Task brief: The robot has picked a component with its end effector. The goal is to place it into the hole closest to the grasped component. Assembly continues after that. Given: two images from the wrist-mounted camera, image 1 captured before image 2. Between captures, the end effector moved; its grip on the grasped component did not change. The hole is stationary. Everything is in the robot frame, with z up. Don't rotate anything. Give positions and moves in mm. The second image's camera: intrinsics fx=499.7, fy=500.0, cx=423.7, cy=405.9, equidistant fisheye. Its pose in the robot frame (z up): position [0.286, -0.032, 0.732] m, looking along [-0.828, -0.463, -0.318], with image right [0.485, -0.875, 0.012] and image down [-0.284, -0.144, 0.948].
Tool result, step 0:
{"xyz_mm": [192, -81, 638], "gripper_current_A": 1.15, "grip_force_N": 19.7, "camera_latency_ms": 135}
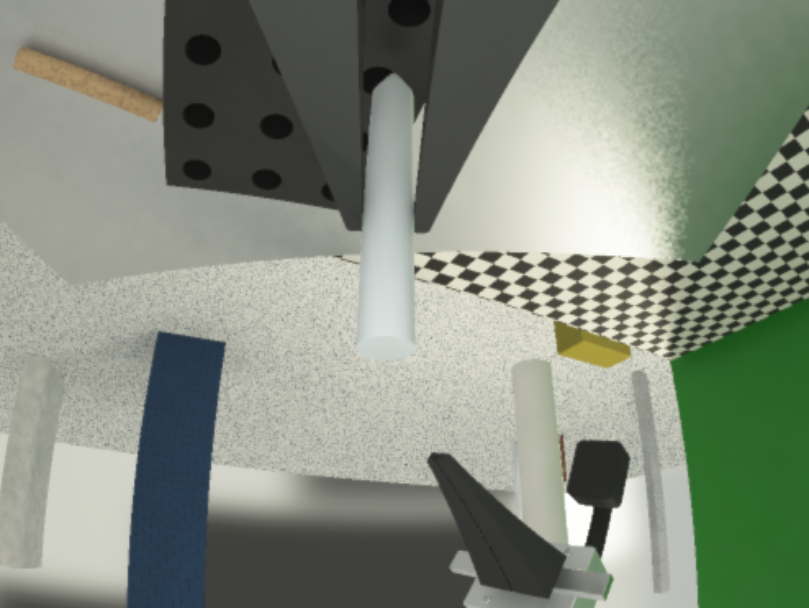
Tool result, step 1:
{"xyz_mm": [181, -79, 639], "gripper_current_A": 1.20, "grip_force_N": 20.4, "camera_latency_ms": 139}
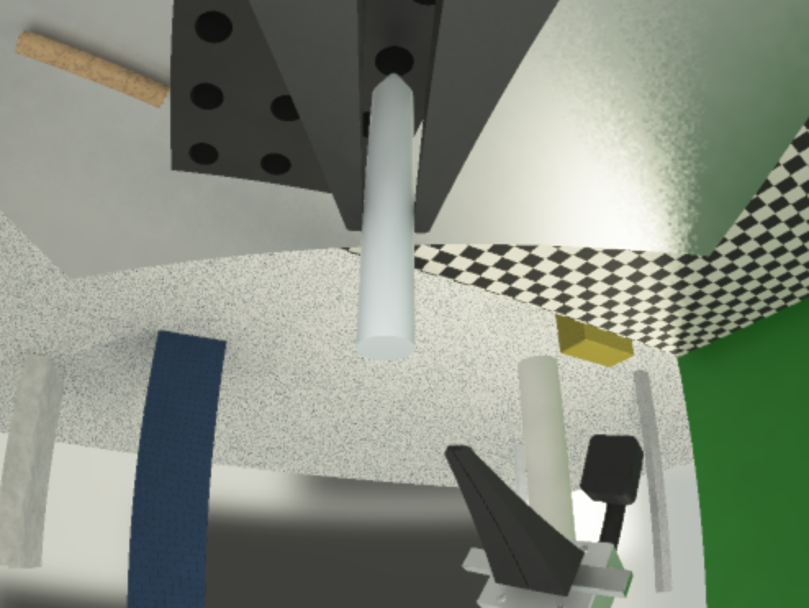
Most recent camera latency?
139 ms

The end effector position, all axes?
[181, -79, 639]

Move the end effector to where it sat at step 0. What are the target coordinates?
[192, -81, 638]
